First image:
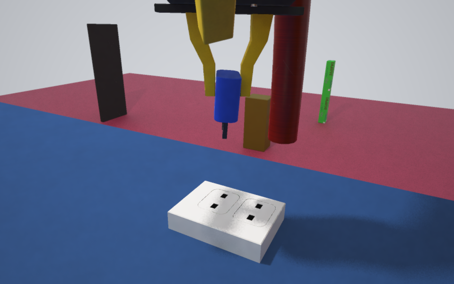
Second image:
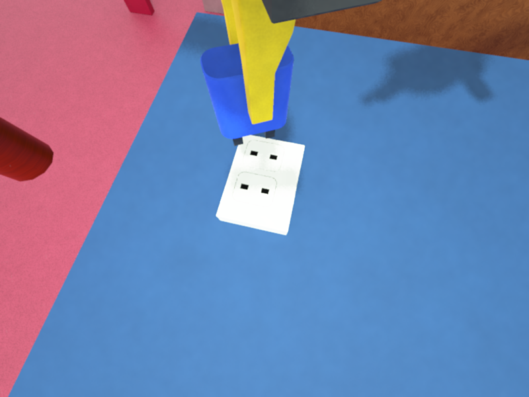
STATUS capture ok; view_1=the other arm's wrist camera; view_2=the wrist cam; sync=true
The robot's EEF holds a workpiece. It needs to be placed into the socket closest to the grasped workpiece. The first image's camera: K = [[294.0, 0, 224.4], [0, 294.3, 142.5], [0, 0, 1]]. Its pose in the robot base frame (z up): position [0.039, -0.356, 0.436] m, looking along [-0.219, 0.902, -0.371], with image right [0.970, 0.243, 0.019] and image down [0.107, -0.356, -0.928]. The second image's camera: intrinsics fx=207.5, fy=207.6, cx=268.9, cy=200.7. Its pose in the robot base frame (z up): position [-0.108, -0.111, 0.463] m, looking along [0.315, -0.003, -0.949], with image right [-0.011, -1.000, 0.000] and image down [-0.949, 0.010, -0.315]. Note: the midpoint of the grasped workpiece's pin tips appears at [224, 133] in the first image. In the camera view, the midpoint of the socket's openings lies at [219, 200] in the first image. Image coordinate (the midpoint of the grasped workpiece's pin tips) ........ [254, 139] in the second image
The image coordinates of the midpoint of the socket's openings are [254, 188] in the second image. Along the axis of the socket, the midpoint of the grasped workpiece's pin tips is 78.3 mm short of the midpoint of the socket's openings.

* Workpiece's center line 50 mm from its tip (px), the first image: [228, 80]
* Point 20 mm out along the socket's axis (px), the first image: [219, 184]
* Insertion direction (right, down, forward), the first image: [-0.02, 0.93, 0.37]
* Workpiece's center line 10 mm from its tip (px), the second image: [253, 129]
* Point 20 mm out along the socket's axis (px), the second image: [253, 181]
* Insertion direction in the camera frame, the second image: [0.00, 0.32, 0.95]
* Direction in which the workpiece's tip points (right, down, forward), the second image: [-0.02, 0.37, 0.93]
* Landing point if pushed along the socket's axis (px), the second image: [259, 184]
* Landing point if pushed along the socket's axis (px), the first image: [222, 203]

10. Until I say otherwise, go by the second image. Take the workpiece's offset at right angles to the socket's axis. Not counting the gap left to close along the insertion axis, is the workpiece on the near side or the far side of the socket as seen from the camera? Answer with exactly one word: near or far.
far

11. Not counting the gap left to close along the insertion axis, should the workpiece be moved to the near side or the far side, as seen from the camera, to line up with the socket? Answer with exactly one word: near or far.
near

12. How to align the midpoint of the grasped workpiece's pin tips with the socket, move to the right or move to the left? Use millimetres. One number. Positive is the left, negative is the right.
5

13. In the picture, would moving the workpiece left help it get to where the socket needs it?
Yes

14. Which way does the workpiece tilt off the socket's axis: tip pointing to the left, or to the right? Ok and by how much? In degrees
Left, 1°

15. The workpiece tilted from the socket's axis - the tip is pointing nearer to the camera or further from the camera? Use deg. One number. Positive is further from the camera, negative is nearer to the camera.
-3

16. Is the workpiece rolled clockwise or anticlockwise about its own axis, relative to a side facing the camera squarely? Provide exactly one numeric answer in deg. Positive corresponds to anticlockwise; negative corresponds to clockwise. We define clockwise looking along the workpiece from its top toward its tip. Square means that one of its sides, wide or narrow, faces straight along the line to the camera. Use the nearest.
11

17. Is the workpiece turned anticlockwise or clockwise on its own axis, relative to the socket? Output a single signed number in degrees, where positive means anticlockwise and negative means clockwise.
29

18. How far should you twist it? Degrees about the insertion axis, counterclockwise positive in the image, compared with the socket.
-29
